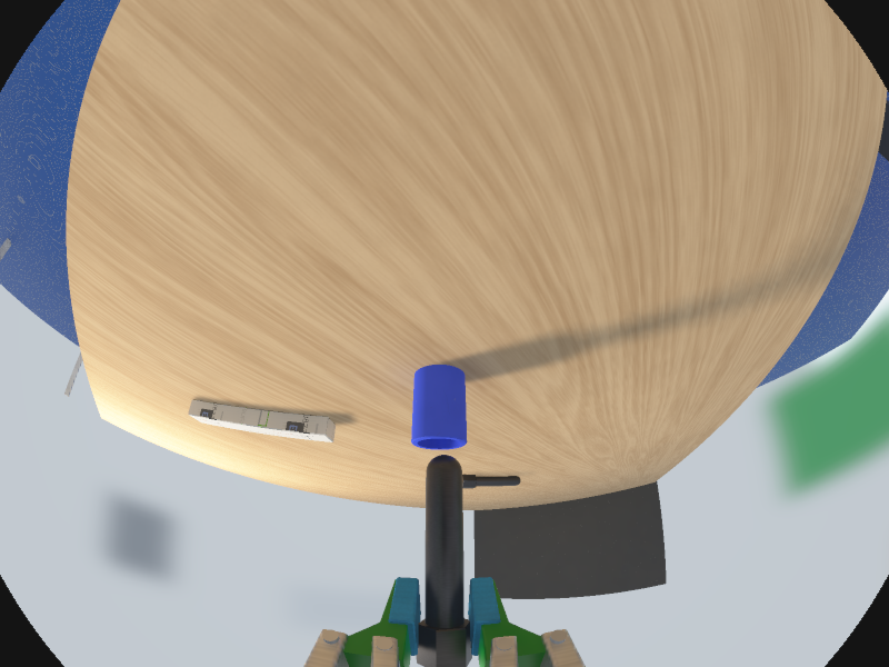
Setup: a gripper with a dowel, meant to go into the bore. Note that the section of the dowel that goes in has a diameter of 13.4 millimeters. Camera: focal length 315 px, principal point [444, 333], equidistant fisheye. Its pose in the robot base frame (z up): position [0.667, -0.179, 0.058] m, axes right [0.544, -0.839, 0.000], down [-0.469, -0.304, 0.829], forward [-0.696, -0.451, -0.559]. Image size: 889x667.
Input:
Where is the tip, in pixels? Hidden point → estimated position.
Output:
[444, 455]
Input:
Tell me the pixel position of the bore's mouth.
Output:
[439, 444]
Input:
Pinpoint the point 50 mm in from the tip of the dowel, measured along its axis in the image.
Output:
[444, 586]
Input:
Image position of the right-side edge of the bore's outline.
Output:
[461, 443]
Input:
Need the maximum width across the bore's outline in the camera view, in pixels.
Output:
44 px
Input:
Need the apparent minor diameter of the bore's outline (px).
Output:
10 px
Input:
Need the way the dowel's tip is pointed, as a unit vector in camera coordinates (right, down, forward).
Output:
[0.00, -0.83, 0.56]
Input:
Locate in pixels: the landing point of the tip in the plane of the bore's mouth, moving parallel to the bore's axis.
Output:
[444, 443]
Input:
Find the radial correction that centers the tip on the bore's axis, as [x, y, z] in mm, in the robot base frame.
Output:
[-1.5, 1.2, 0.0]
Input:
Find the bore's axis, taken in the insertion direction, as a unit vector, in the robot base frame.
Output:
[0.00, 0.00, -1.00]
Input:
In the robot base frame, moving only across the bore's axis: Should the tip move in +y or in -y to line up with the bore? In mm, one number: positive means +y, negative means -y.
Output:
1.2
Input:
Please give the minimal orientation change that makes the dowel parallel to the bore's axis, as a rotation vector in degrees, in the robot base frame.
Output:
[0, 0, 0]
